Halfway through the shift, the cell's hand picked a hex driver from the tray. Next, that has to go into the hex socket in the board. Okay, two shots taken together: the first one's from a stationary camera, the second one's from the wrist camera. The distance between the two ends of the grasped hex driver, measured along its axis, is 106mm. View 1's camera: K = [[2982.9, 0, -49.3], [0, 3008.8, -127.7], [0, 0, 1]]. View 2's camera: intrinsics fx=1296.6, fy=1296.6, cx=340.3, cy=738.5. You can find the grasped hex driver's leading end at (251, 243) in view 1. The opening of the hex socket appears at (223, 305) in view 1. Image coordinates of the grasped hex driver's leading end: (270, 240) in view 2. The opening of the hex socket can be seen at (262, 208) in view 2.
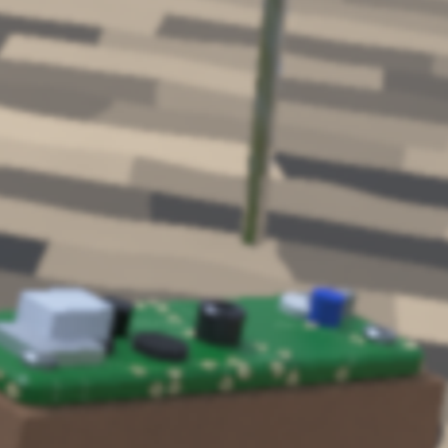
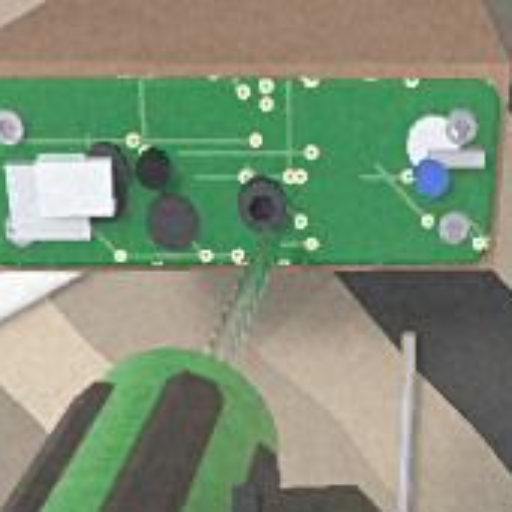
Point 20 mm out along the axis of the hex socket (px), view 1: (254, 158)
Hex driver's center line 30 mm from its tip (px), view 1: (273, 20)
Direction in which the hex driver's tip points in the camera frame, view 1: [-0.07, 0.97, 0.24]
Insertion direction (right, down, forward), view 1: [-0.18, 0.97, 0.16]
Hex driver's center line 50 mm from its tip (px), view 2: (211, 376)
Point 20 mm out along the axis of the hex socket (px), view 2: (264, 250)
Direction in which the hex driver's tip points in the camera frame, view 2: [0.08, -0.58, 0.81]
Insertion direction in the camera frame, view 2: [-0.07, -0.59, 0.81]
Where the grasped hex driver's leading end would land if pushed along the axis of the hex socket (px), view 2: (269, 222)
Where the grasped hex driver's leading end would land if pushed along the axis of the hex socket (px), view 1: (237, 309)

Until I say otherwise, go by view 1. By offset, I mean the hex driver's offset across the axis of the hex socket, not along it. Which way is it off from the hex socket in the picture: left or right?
Right

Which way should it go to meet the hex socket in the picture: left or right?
Left

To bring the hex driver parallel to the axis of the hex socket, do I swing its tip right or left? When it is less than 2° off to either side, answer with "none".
Left

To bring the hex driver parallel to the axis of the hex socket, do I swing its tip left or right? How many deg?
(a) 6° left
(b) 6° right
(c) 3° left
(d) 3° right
a

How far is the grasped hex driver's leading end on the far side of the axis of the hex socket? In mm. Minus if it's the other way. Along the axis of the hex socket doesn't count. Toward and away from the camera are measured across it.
-0.6

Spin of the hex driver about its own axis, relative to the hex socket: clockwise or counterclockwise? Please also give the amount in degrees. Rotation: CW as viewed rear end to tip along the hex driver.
Unclear from this view: somewhere between 3° clockwise and 27° counterclockwise. A closer look or another angle would help.

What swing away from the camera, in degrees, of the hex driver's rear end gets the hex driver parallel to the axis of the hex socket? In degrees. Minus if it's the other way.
6

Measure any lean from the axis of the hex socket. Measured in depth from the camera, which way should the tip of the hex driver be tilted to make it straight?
Toward the camera
